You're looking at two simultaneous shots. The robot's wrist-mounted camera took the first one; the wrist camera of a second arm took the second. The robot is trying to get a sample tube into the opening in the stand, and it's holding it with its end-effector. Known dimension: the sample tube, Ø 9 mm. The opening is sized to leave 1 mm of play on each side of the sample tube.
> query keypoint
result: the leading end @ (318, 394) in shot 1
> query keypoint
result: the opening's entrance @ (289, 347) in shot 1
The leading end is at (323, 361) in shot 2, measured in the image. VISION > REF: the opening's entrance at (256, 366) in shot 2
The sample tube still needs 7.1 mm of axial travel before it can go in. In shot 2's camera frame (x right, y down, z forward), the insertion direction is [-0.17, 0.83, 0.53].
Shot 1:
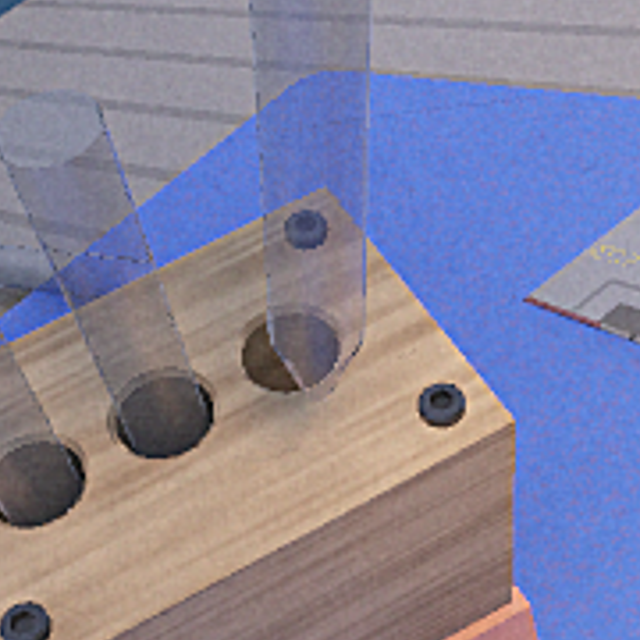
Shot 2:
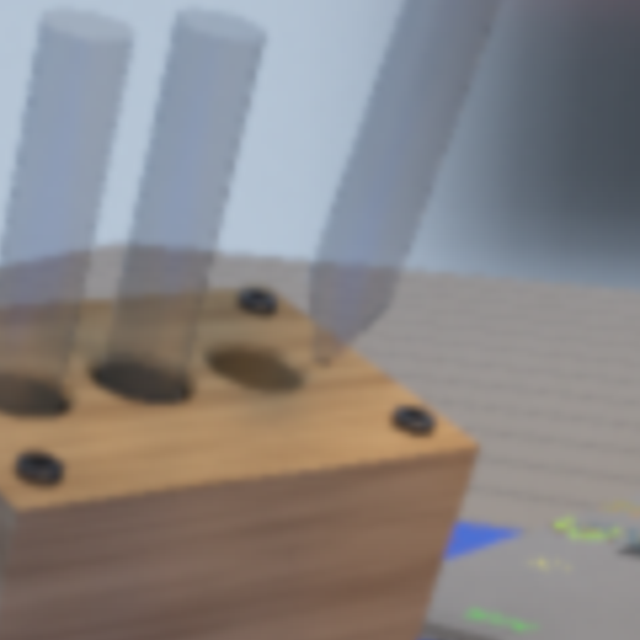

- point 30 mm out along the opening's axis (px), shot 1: (239, 134)
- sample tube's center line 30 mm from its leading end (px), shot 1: (312, 130)
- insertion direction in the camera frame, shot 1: [0.13, 0.48, 0.87]
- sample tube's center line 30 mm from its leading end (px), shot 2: (421, 85)
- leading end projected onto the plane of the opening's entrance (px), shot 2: (306, 420)
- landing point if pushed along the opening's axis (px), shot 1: (326, 435)
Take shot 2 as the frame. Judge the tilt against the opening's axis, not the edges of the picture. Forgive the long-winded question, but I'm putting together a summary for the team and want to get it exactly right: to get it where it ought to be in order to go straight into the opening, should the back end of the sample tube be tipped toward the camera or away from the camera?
Toward
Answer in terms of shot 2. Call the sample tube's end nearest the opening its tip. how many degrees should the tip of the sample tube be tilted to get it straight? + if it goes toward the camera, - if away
-9°
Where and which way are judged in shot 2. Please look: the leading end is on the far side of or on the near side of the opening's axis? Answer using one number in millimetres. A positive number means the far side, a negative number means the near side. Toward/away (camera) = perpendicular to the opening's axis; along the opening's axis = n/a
-10.8
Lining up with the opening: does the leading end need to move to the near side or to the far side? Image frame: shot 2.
far side
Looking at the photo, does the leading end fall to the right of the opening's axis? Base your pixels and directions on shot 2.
yes
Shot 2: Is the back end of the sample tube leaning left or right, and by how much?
Right, 4°
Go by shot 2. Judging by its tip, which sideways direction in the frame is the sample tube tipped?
Left
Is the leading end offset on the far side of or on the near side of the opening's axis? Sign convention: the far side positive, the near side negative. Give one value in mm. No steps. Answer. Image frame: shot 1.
-12.6
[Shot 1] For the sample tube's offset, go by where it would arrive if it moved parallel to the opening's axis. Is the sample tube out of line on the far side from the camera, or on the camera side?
On the camera side, 12.6 mm.
